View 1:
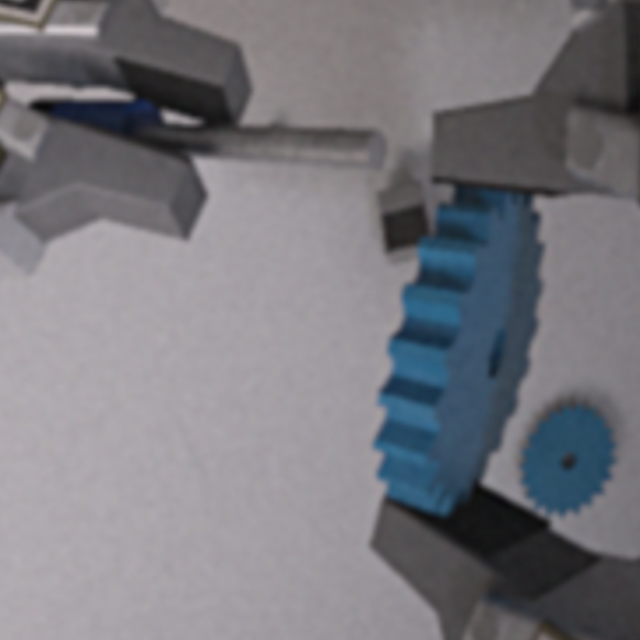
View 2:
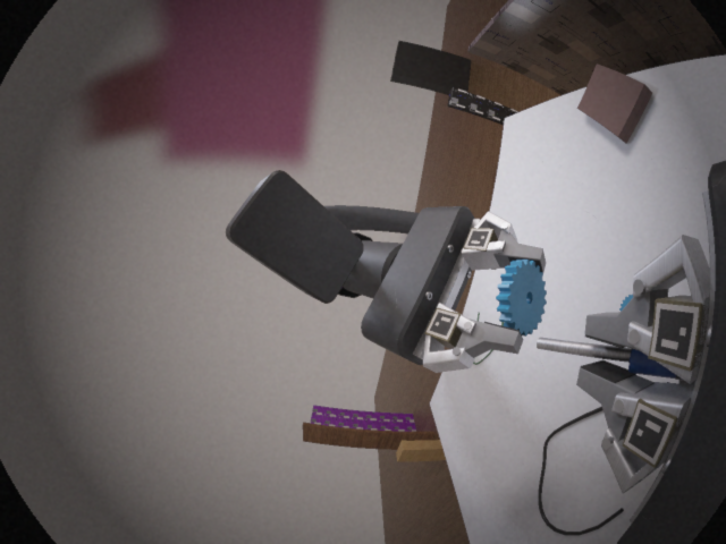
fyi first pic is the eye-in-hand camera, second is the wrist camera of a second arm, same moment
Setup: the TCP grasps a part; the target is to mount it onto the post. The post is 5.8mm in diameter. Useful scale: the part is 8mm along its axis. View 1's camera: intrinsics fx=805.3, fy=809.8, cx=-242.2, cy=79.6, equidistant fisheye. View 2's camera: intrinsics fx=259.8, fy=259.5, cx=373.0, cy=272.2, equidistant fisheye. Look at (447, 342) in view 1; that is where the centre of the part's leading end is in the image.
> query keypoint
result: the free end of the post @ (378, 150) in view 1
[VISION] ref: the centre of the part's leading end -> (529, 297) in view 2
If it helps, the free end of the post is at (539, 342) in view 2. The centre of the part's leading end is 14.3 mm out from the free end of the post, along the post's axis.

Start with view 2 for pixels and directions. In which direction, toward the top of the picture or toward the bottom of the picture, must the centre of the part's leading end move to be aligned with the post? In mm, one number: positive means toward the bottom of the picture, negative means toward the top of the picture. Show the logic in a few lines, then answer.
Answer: Leading end at (529, 297), post at (539, 342)
Gap along the axis ≈ 14.3 mm
Pushed straight on, it lands at (551, 298)
Its miss has a component of 45.7 px toward the top of the picture
Scale that way ≈ 2.05 px/mm
Offset = 45.7 / 2.05 = 22.3 mm
Answer: 22.3
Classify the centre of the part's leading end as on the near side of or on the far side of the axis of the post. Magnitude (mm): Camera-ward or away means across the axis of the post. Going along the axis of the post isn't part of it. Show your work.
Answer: View 2: leading end at (529, 297), post at (539, 342)
View 1: leading end at (447, 342), post at (378, 150)
Let g be the gap along the axis, d the offset away from view 2's camera, and s the offset downward in view 2
s ≈ -22.2 mm
In view 2 it looks 9.4 mm out along the axis: 0.87 g - 0.48 d - 0.05 s = 9.4
In view 1 it looks 13.1 mm out along the axis: 0.89 g + 0.43 d + 0.15 s = 13.1
Solving: g = 14.3 mm, d = 8.6 mm
Answer: Far side, 8.6 mm
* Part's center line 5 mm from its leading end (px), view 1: (479, 349)
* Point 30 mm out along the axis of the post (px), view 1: (575, 159)
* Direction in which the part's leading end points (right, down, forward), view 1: [-0.32, 0.01, 0.95]
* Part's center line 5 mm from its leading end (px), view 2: (522, 297)
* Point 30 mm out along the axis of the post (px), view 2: (494, 335)
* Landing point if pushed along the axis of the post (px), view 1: (361, 323)
